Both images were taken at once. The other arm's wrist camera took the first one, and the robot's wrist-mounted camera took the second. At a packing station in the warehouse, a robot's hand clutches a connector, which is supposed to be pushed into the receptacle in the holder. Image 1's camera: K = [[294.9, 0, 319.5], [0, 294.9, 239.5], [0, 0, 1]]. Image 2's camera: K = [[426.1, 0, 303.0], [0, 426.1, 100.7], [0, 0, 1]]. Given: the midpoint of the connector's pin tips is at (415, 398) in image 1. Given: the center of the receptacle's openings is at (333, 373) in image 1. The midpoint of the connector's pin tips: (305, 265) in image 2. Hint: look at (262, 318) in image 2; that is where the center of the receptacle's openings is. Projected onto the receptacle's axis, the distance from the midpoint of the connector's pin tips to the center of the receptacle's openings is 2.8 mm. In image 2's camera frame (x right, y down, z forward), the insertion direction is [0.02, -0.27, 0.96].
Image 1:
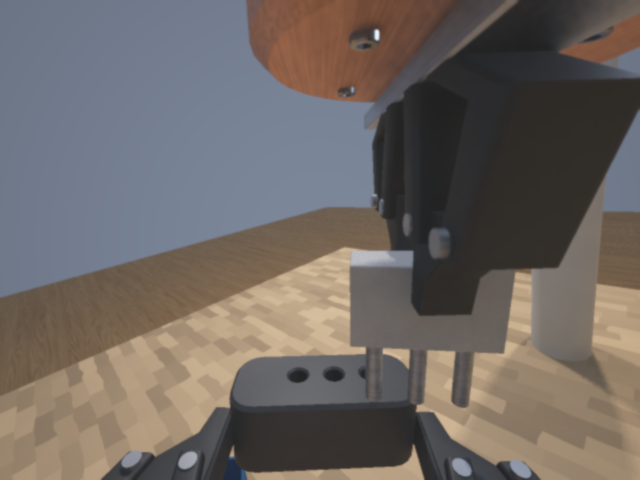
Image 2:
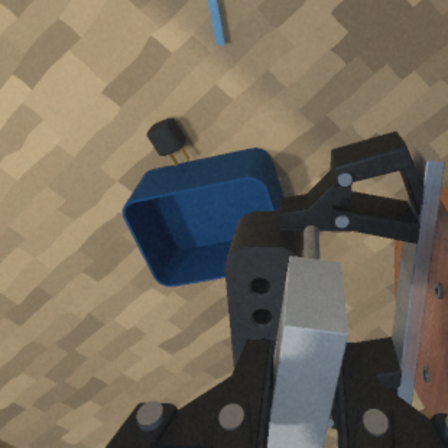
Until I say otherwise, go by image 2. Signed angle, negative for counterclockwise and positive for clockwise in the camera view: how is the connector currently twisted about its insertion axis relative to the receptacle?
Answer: 10°
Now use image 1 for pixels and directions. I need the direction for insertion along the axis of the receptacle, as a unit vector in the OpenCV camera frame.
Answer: [0.00, 0.97, 0.24]
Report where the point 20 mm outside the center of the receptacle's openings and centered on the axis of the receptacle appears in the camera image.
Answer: (334, 319)
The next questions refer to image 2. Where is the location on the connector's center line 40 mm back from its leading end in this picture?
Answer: (303, 387)
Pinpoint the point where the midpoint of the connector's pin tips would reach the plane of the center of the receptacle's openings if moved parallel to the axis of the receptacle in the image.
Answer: (305, 259)
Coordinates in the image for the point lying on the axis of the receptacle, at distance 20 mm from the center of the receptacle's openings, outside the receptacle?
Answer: (254, 371)
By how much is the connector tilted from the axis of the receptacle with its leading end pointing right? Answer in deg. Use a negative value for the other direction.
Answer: -1
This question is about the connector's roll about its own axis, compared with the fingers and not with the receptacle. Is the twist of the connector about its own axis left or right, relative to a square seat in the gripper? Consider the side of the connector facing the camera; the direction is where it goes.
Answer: Right
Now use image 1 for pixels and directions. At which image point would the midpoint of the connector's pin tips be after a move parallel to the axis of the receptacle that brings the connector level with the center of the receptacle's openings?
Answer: (415, 406)
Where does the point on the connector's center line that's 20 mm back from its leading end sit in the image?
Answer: (419, 337)
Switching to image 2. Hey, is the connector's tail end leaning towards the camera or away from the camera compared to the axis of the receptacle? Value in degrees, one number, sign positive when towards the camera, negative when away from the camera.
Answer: -2
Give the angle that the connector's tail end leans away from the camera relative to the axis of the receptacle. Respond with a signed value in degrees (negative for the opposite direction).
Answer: 2
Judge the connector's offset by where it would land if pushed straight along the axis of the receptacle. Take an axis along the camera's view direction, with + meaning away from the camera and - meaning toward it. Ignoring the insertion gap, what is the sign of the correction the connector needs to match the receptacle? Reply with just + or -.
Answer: +
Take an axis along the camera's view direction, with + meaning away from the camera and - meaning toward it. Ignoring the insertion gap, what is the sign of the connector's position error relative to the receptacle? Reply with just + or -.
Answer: -
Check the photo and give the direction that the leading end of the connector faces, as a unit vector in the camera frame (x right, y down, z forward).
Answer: [0.02, -0.30, 0.95]
